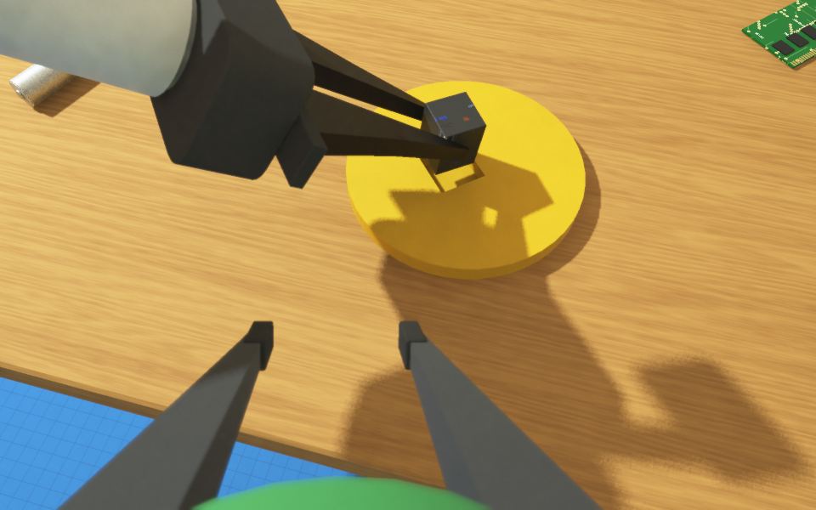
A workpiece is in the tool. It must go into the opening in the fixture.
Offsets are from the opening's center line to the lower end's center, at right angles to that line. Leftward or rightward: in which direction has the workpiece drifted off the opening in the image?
Leftward
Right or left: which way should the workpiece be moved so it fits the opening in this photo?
right
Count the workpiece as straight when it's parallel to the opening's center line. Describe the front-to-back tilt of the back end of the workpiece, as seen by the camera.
Leaning toward the camera
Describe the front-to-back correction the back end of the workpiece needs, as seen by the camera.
Leaning away from the camera
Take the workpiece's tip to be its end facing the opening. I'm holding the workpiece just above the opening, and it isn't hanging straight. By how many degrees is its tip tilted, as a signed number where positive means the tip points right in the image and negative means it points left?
-6.4°
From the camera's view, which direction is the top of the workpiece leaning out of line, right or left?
Right
